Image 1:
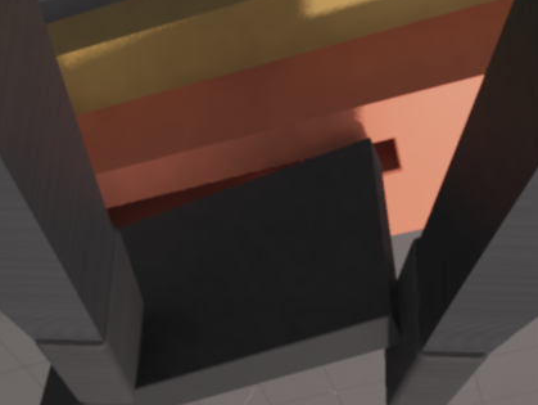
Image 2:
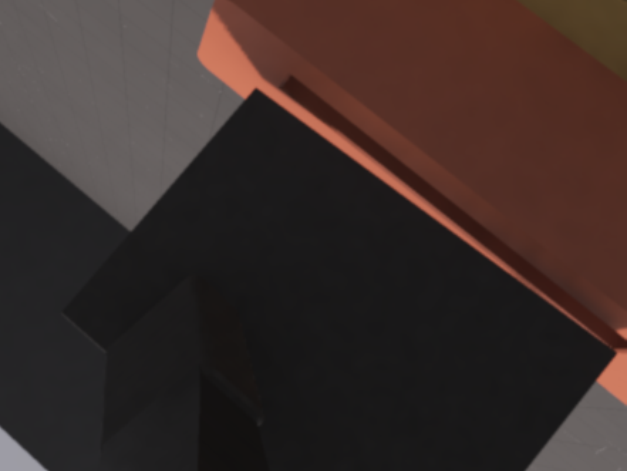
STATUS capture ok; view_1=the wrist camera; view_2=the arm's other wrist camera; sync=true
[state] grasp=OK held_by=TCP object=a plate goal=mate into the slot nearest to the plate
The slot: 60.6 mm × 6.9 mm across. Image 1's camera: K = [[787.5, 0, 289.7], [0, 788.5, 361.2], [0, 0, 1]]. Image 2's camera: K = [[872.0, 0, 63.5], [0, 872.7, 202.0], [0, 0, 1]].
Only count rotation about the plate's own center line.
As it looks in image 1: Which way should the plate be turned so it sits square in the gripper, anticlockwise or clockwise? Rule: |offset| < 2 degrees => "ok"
clockwise
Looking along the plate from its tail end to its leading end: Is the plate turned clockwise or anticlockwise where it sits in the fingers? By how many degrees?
26 degrees anticlockwise
